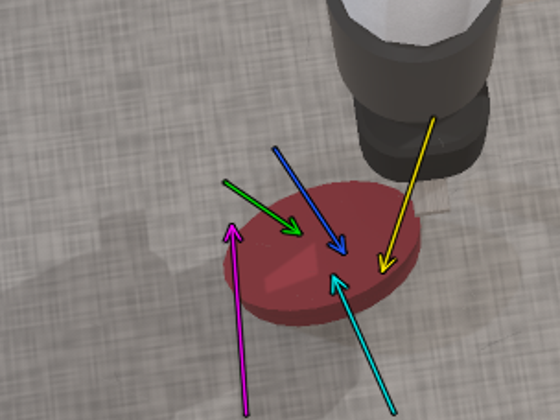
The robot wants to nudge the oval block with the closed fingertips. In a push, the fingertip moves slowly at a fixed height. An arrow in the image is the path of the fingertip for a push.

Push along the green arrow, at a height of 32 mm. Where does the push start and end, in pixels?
From (225, 182) to (299, 233)

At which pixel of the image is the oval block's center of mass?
(325, 255)

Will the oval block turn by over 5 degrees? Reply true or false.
false
